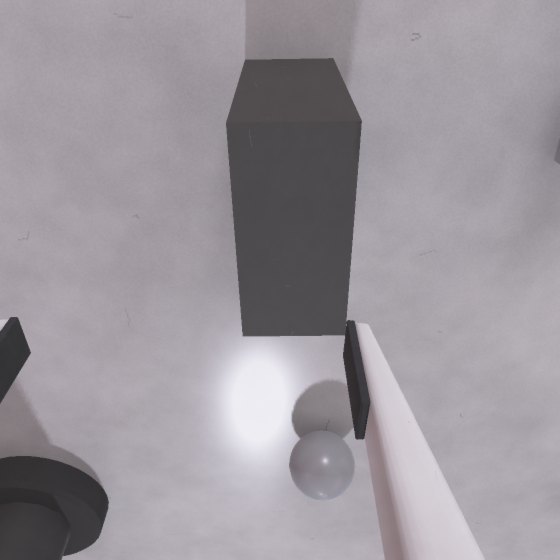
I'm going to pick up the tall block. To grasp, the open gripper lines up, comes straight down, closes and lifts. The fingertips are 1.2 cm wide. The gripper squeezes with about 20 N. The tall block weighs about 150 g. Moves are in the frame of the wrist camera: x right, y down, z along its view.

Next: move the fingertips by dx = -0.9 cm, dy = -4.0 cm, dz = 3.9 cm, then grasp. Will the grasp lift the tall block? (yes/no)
no

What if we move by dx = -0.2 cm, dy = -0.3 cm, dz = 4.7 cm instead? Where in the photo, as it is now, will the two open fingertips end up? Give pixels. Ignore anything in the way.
(91, 310) and (320, 313)

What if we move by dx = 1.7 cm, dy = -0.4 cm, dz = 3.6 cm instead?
(137, 309) and (382, 311)
